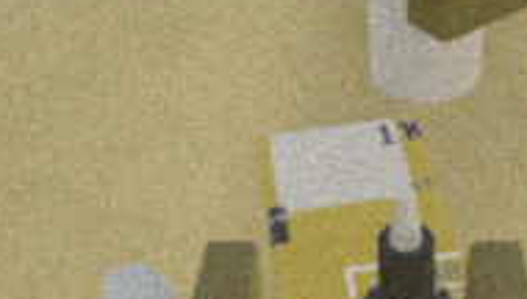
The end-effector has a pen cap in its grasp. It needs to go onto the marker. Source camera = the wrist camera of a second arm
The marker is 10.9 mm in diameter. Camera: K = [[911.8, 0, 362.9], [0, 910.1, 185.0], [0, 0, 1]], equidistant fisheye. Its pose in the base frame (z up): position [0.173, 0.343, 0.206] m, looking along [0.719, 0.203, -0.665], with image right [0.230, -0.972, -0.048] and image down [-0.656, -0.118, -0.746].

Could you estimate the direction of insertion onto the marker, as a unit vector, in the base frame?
[0.00, 0.00, -1.00]
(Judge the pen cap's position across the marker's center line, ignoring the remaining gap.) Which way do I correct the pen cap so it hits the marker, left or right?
left
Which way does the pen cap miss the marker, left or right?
right
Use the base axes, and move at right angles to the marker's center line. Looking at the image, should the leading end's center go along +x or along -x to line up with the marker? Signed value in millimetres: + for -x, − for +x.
+3.0
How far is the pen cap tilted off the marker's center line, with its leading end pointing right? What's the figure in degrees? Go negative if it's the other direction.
0
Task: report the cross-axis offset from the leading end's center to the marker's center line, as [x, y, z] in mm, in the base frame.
[-3.0, 3.1, 0.0]
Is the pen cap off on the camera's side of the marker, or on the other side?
the other side
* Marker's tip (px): (404, 192)
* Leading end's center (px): (426, 71)
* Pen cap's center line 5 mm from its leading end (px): (426, 43)
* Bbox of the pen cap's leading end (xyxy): [372, 42, 480, 103]
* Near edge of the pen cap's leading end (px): (427, 103)
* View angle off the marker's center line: 48 degrees
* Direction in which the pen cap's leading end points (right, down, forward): [0.05, 0.75, 0.66]
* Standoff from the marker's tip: 21.9 mm
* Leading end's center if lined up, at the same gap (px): (401, 81)
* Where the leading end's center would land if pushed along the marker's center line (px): (426, 182)
